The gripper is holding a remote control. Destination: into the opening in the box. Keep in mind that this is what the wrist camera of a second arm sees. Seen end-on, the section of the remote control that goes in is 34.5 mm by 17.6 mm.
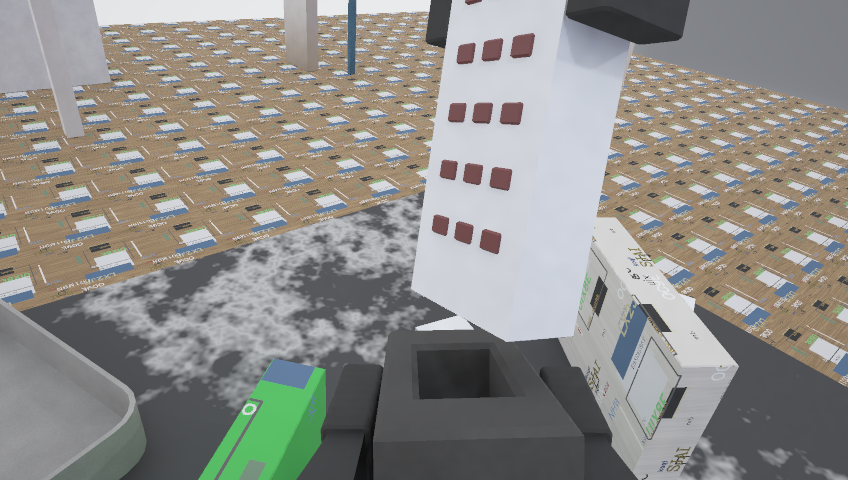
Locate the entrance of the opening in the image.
(459,366)
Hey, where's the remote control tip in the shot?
(485,311)
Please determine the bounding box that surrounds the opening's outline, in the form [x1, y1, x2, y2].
[416, 343, 517, 396]
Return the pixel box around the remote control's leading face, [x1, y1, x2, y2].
[410, 288, 573, 342]
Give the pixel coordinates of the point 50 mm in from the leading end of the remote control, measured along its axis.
(524,75)
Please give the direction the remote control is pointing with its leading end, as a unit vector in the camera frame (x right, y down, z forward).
[-0.14, 0.98, 0.15]
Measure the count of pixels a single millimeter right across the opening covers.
4.6
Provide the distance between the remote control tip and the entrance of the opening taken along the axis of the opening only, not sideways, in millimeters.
12 mm
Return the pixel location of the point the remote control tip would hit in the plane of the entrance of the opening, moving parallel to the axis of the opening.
(485,365)
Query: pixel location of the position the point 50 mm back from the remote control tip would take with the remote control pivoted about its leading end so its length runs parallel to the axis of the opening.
(483,76)
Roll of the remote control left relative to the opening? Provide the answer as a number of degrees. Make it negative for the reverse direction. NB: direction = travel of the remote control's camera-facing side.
-30.6
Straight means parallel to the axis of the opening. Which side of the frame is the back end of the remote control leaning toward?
Right
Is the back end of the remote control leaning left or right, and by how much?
Right, 9.4°
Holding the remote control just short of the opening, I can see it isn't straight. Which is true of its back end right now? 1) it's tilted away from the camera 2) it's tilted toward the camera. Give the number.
2
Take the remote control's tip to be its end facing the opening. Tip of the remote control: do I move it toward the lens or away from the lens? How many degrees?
Toward the lens, 3.7°
